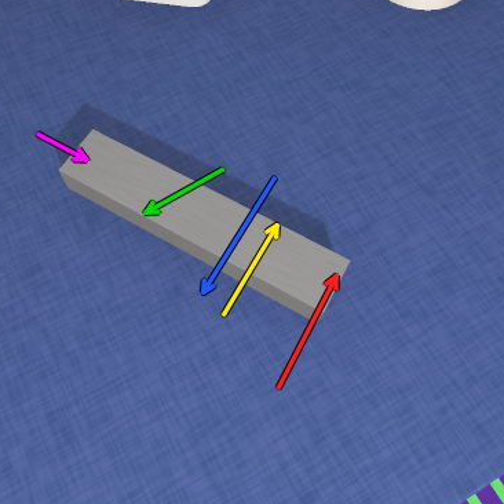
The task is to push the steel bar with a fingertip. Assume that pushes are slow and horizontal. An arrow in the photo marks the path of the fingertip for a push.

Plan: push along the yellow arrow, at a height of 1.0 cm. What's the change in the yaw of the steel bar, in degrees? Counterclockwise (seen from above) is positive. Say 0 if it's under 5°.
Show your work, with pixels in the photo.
The push goes from (224, 314) to (277, 225).
In the photo, it goes mostly up.
The center of mass is at (199, 221).
The push's line passes right of the center of mass.
Pushing up, right of the center of mass, turns it counterclockwise.
Answer: 26
